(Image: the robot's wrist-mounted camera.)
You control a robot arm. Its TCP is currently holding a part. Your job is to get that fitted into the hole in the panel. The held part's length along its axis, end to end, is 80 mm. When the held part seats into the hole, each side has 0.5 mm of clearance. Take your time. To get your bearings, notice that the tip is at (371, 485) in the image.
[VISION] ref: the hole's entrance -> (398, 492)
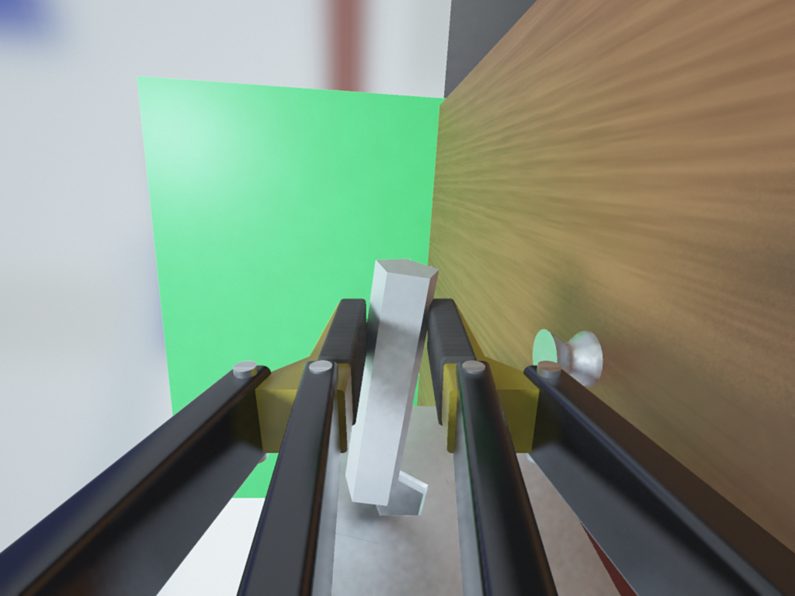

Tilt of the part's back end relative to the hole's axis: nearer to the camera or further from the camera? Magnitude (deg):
further, 1°

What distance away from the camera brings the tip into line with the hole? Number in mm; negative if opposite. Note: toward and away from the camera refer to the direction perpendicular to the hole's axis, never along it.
2.5

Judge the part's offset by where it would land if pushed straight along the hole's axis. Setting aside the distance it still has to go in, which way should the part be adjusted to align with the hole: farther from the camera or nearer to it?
Farther

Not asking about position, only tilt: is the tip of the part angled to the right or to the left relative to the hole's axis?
left

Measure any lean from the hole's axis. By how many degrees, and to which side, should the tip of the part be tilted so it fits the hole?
5° to the right

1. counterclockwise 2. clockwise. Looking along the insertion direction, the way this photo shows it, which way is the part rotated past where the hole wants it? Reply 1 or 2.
2

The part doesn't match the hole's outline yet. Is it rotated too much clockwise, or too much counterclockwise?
It's rotated too much clockwise.
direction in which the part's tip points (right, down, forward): [-0.15, 0.93, 0.32]
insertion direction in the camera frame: [-0.06, 0.94, 0.34]

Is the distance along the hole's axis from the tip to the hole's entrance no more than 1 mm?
no
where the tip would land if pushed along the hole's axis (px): (370, 496)
